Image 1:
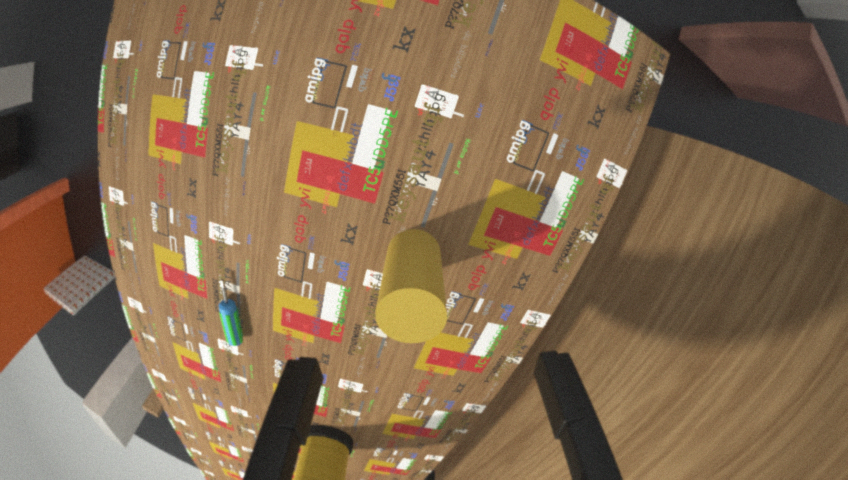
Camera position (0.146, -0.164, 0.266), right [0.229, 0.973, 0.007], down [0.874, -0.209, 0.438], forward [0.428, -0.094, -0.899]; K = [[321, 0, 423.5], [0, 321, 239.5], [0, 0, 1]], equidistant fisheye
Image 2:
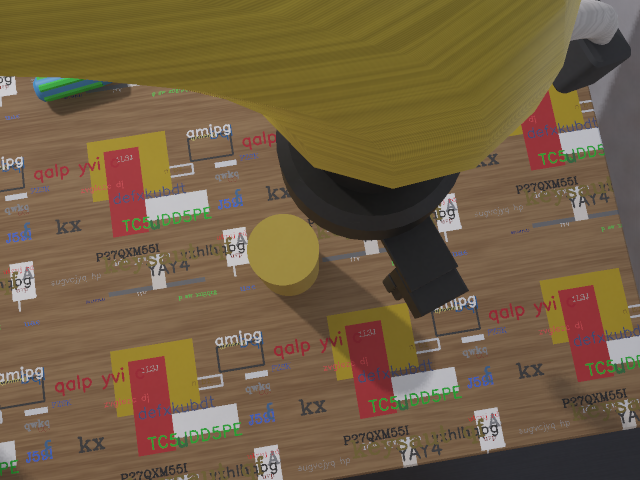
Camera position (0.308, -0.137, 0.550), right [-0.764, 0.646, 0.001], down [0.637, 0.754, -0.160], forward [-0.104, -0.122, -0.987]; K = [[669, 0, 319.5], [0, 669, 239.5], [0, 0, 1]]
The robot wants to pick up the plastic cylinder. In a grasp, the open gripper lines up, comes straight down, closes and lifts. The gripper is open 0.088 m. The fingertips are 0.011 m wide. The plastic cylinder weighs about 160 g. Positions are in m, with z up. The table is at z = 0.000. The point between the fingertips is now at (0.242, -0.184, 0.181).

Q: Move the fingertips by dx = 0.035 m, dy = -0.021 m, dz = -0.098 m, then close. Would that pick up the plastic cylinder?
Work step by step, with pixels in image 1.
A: Open fingertips: (347, 301) and (469, 299)
Their height above the table: 0.083 m
Way in: clear.
The fingers overlap it by 0.011 m from their tips.
Width at the pads: 0.049 m
Once gripped, the pads press on it head-on.
Weight: about 160 g
Center of mass: (412, 280), 0.006 m horizontally from the middle of where it's gripped
The pads can hold that.
Answer: Yes

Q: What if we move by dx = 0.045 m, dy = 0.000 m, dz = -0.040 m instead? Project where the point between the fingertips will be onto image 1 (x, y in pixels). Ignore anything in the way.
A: (444, 367)

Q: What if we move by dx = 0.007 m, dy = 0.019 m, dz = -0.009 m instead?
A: (476, 355)
